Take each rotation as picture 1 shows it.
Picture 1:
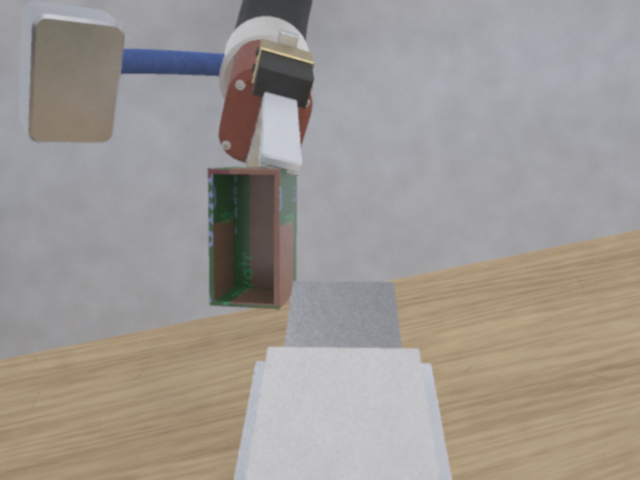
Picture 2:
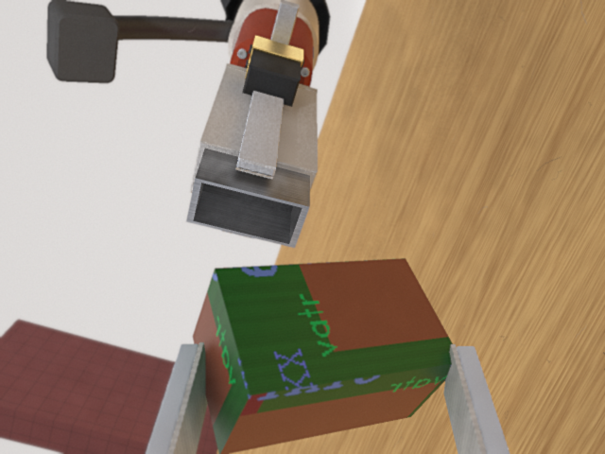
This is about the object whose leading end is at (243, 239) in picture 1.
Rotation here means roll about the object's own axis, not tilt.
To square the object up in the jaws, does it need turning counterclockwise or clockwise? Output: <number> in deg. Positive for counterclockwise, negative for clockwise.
-21
